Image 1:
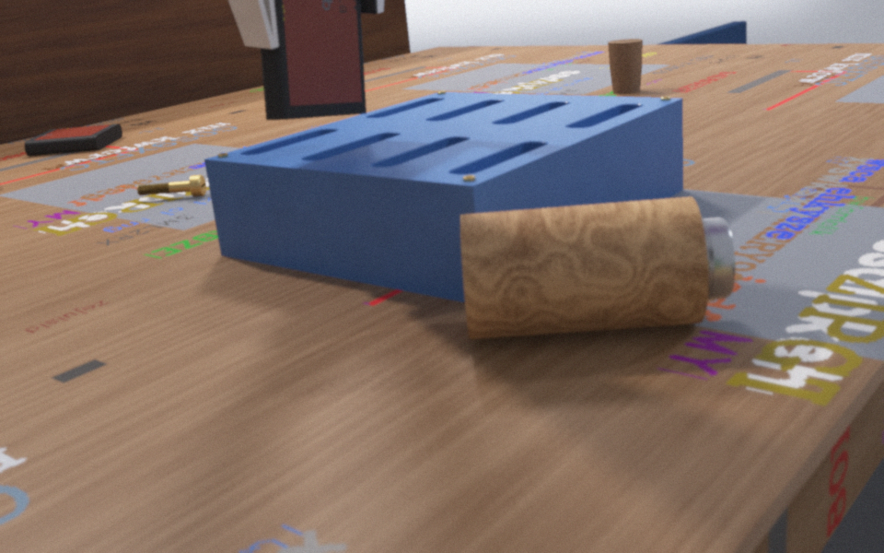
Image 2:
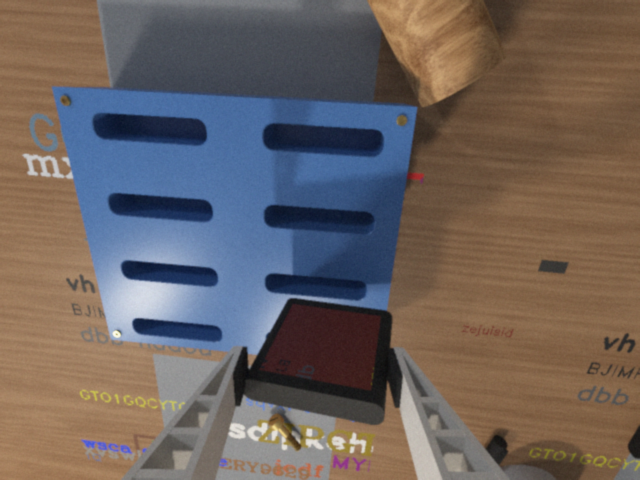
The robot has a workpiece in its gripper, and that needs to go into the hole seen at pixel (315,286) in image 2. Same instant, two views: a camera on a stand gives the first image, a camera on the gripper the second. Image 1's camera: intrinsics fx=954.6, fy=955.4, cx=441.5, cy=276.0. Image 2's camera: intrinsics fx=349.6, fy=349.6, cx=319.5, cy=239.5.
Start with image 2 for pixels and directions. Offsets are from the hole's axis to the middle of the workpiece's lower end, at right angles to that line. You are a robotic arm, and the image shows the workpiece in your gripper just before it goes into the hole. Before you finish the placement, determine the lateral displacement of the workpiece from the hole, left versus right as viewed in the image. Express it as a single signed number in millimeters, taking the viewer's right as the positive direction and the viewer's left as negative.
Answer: +13 mm
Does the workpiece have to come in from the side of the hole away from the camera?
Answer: Yes
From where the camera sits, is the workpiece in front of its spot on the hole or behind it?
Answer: behind
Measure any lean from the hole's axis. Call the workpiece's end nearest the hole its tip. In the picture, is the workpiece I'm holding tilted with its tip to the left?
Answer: No
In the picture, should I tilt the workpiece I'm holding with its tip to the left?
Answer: Yes
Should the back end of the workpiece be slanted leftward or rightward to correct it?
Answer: It should be slanted rightward.
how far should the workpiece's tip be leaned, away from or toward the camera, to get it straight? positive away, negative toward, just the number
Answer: +3°
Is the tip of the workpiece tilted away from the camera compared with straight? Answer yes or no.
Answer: no
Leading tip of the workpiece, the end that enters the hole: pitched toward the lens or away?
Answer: Toward the lens
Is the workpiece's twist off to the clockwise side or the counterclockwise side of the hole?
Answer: counterclockwise
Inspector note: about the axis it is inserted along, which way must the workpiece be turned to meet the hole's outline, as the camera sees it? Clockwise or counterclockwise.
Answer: clockwise
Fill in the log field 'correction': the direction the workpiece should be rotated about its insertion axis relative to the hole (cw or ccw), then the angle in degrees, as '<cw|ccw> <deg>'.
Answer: cw 3
